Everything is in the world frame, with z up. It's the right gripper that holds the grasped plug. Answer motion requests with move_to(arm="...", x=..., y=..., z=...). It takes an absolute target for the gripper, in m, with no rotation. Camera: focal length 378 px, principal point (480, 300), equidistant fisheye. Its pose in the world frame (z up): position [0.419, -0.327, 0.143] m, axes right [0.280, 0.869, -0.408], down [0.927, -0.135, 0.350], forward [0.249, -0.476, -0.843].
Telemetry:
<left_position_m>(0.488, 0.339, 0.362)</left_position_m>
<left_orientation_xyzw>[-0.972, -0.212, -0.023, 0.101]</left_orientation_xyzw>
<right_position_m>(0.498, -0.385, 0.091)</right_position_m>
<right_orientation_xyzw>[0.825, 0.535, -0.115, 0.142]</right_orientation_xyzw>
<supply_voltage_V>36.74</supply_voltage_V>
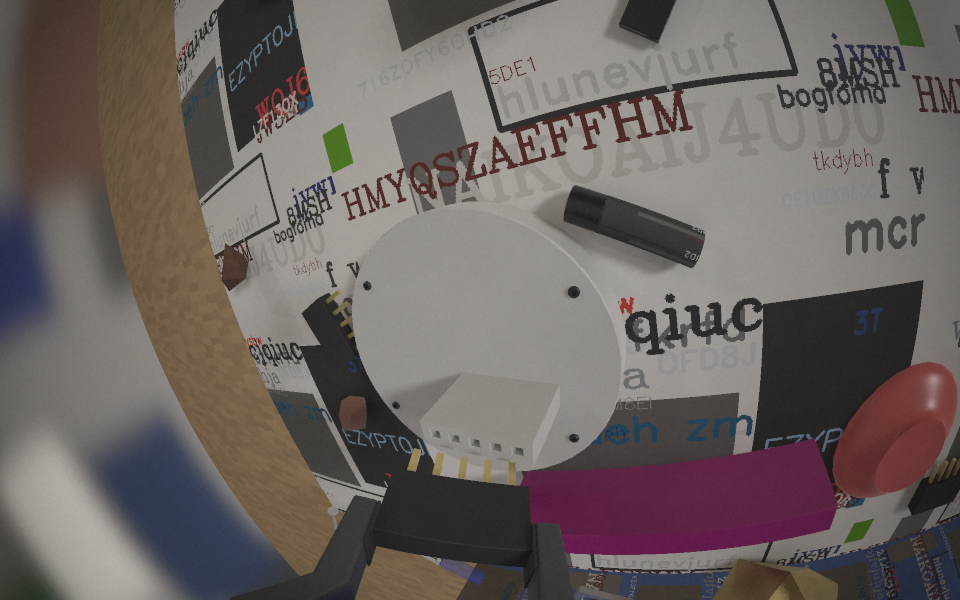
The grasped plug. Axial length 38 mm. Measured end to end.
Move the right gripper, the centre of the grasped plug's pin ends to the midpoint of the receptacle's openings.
move_to(arm="right", x=0.498, y=-0.385, z=0.083)
